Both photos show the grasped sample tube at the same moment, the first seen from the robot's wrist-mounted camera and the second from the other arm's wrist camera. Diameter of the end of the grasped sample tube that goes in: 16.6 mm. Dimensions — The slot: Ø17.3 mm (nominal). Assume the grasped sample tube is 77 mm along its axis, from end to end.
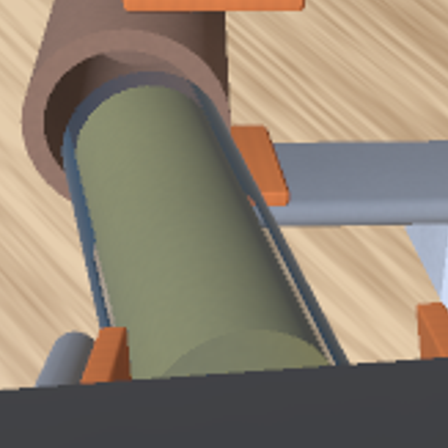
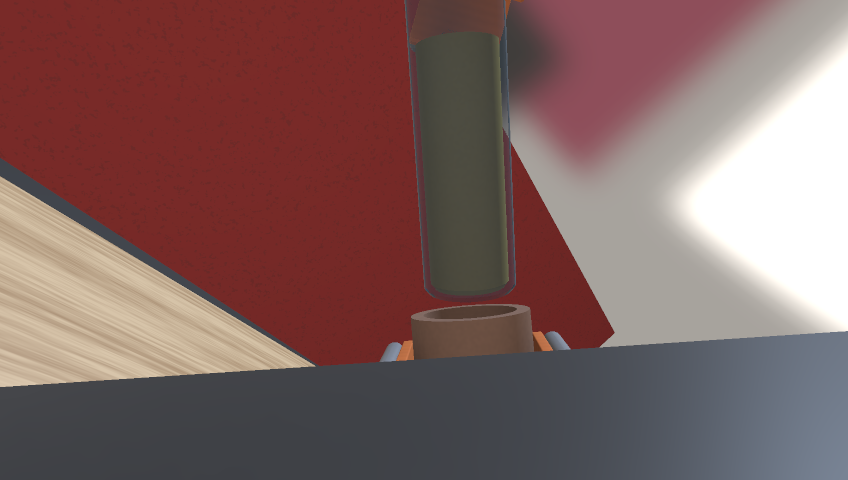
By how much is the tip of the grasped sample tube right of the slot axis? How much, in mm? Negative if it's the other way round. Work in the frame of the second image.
0.4
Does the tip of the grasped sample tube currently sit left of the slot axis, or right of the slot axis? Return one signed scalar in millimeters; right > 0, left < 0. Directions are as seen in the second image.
0.4
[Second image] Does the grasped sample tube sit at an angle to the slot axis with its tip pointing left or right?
left
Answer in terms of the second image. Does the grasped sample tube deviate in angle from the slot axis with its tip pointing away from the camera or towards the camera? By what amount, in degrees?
12° away
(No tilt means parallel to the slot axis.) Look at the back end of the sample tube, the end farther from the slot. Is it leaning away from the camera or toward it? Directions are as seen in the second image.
Toward it
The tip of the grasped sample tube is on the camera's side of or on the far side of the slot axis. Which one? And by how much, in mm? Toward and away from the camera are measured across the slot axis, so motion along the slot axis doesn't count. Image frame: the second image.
1.9 mm to the camera's side
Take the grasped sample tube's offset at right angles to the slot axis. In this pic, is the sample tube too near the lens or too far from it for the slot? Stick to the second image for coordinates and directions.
Too near
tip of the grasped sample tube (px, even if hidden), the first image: x=142, y=142
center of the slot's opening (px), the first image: x=126, y=126
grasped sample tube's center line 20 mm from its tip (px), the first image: x=180, y=245
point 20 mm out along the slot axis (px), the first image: x=113, y=229
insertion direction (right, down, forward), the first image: [0.02, -0.35, 0.94]
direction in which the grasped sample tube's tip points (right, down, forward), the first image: [-0.18, -0.32, 0.93]
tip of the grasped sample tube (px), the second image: x=470, y=289
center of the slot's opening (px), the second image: x=469, y=311
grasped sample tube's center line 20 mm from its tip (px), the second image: x=464, y=179
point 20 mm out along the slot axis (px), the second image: x=460, y=205
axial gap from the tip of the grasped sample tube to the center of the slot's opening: 4.2 mm
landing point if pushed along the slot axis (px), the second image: x=472, y=312
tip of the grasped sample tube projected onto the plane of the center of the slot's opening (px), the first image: x=144, y=123
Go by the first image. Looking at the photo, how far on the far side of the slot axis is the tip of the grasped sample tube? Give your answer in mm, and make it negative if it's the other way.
-0.5
